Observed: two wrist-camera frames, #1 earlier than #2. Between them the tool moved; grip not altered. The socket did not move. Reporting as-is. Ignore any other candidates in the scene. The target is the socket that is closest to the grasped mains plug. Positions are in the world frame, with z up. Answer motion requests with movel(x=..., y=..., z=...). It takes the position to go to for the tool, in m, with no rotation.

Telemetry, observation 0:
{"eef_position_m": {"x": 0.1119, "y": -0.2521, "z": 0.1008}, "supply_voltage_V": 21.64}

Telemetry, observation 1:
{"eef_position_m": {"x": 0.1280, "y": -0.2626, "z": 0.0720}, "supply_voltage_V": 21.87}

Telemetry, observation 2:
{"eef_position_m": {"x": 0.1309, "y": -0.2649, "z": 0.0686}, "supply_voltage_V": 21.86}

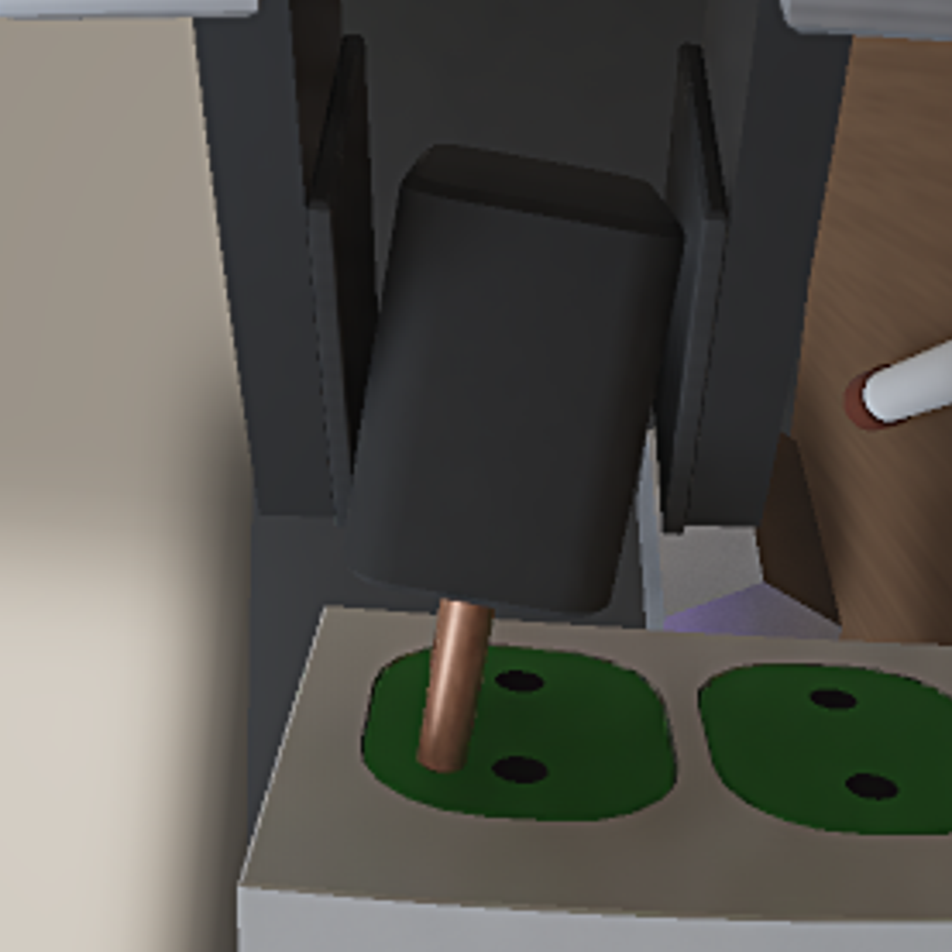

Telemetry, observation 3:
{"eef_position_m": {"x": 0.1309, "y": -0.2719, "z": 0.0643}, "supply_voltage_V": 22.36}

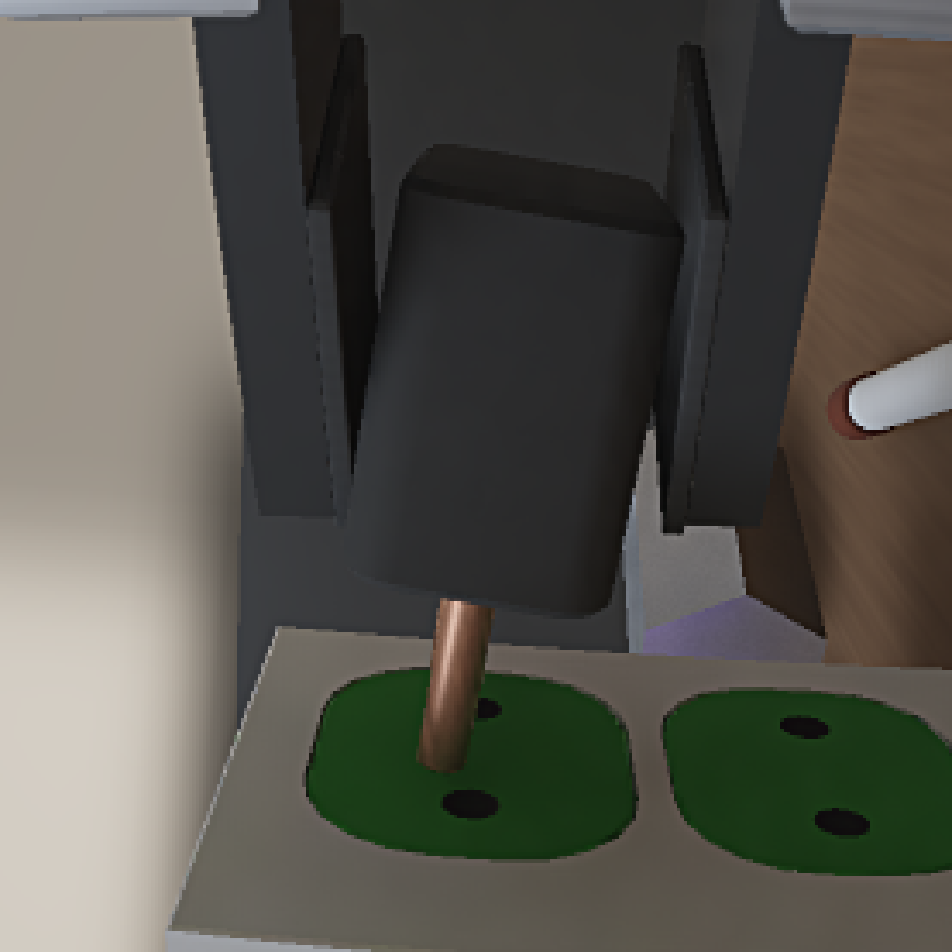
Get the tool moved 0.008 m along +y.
movel(x=0.1309, y=-0.2639, z=0.0643)
